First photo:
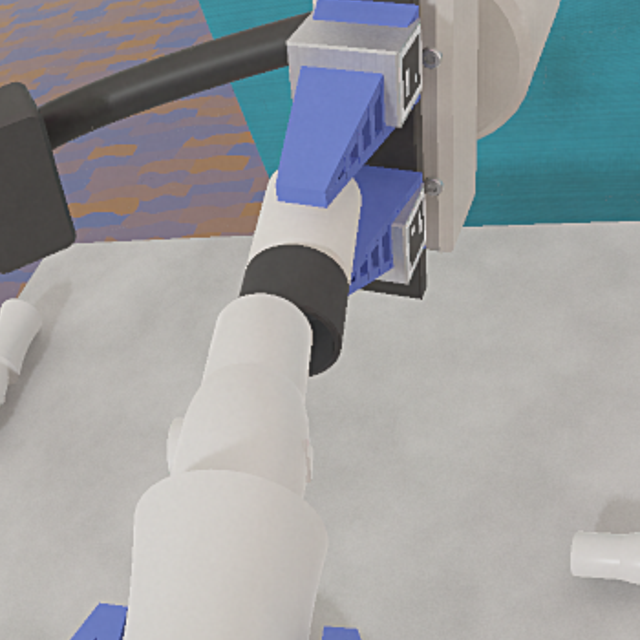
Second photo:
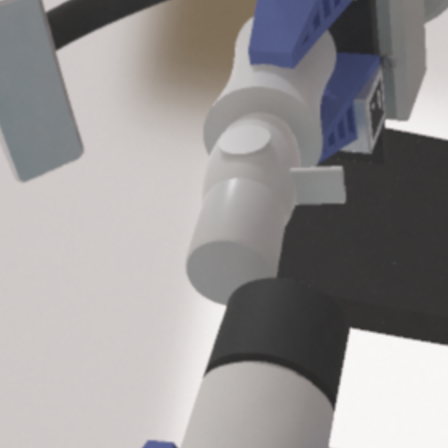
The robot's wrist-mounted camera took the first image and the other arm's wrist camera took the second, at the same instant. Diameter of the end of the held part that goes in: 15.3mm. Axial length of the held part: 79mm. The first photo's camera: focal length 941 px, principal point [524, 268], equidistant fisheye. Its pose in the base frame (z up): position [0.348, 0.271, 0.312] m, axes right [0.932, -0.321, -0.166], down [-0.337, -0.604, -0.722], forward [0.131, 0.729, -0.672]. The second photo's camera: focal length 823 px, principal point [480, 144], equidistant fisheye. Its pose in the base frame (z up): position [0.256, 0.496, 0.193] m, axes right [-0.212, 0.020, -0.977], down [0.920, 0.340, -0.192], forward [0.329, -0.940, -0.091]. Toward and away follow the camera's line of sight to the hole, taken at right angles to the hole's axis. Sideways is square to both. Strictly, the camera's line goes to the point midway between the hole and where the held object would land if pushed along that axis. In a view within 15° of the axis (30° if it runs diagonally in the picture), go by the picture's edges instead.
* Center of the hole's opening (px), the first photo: [285, 342]
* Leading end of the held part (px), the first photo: [264, 330]
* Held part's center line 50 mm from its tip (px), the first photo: [221, 598]
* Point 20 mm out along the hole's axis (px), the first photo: [269, 435]
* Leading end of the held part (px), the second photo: [229, 275]
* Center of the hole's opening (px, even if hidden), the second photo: [288, 320]
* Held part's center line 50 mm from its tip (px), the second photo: [268, 115]
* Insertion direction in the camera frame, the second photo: [-0.03, 0.59, -0.81]
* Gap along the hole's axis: 8.5 mm
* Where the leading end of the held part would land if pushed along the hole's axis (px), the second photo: [215, 313]
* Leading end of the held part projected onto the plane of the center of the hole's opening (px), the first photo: [272, 293]
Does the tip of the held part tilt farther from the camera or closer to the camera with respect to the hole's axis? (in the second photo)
Closer
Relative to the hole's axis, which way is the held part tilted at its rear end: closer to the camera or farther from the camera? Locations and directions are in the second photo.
Farther
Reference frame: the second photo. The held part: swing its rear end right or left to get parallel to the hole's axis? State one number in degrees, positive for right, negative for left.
+5
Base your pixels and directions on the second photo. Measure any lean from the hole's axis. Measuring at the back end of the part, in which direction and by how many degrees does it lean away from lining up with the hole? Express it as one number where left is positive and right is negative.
+5°
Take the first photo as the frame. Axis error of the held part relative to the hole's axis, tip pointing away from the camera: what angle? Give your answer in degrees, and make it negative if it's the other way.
+7
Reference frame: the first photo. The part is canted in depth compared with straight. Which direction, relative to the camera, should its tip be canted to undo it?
Toward the camera
